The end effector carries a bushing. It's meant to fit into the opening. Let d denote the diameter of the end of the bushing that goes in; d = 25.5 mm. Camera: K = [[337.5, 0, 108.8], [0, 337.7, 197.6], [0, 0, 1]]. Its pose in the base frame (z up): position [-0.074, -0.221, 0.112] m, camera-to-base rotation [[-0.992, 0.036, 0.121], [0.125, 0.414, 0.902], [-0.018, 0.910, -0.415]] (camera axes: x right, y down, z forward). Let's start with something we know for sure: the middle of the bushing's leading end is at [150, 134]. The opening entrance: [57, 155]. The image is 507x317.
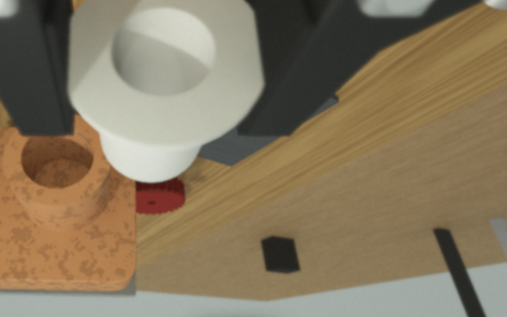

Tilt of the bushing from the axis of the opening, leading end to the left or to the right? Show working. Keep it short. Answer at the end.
Leading end at [150, 134]
30 mm back along its center line: [161, 55]
If it were straight, that would be at [173, 33]
The difference has a component of 14.1 px to the left
At about 5.77 px/mm, that's 14.1 / 5.77 = 2.4 mm
Its rear end leans asin(2.4 / 30) = 5° that way, so its leading end points to the right
Answer: right
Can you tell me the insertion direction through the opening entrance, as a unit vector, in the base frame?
[0.15, 0.99, 0.00]
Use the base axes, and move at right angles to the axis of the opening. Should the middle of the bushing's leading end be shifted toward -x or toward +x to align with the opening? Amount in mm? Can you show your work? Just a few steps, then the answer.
Move to the right ≈ -28.9 mm, along [-0.99, 0.15, -0.07]
Move away from the viewer ≈ 21.3 mm, along [0.07, -0.01, -1.00]
x: -28.9 × -0.99 + 21.3 × 0.07 = 30.1 mm
Answer: +x, 30.1 mm
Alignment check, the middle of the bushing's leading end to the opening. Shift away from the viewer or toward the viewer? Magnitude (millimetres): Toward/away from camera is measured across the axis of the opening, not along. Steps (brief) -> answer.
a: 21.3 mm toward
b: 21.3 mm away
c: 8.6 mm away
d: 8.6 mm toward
Leading end at [150, 134], opening at [57, 155]
Gap along the axis ≈ 43.1 mm
Pushed straight in, it lands at [135, 202]
Its miss has a component of 49.4 px toward the viewer
Scale that way ≈ 2.32 px/mm
Offset = 49.4 / 2.32 = 21.3 mm
Answer: b
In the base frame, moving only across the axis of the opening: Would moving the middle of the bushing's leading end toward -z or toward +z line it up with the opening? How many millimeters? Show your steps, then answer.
Move to the right ≈ -28.9 mm, along [-0.99, 0.15, -0.07]
Move away from the viewer ≈ 21.3 mm, along [0.07, -0.01, -1.00]
z: -28.9 × -0.07 + 21.3 × -1.0 = -19.3 mm
Answer: -z, 19.3 mm
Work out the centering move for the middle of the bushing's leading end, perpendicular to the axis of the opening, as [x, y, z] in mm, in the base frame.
[30.0, -4.4, -19.4]
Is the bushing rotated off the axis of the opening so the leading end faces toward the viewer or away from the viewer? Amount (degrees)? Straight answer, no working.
away, 9°
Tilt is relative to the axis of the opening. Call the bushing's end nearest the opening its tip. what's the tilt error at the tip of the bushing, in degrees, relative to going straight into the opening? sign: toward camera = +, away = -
-9°
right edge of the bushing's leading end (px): [200, 131]
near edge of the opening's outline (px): [57, 188]
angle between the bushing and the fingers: 8°
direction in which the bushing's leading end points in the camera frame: [0.05, 0.27, 0.96]
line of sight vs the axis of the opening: 32°
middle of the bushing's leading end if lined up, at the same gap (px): [39, 73]
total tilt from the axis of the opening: 10°
